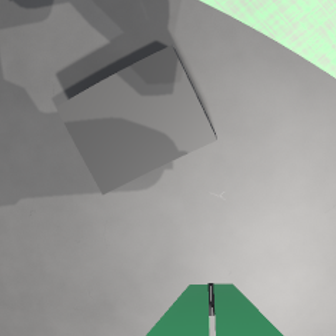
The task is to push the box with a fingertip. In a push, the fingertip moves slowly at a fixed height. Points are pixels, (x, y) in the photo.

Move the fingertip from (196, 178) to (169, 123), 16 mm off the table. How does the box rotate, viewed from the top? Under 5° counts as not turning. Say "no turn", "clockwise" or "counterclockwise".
counterclockwise
